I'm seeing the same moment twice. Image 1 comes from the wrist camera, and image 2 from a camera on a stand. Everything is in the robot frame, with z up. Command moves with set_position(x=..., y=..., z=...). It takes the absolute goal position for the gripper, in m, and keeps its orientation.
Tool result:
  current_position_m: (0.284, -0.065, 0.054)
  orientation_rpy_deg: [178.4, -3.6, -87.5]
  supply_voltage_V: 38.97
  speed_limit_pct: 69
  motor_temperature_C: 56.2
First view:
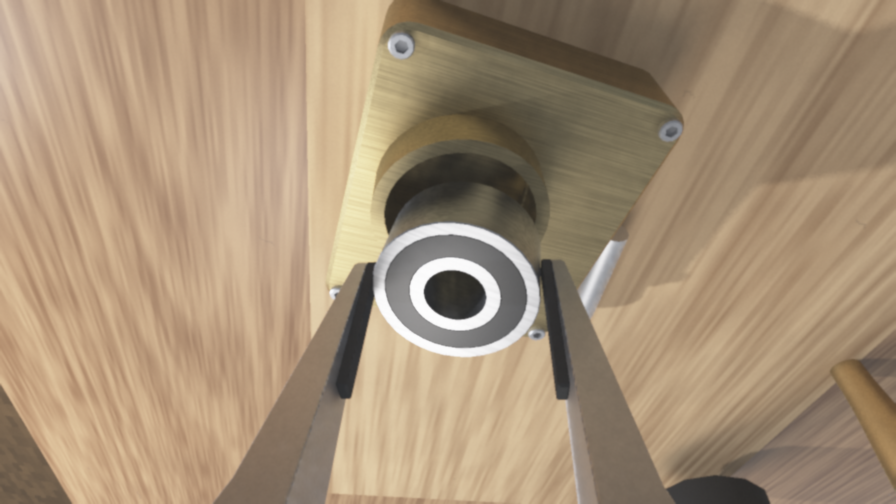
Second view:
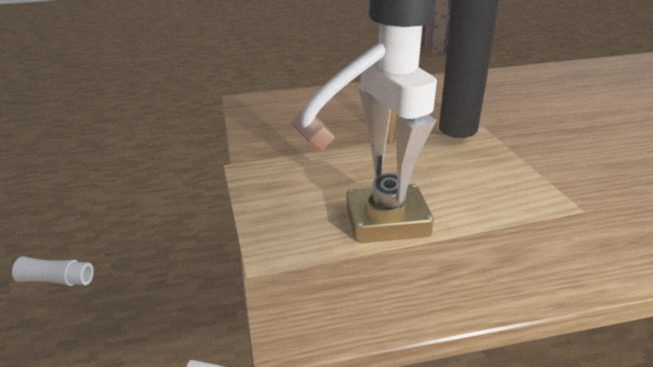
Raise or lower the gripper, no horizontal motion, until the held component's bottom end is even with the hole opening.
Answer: set_position(x=0.284, y=-0.065, z=0.050)
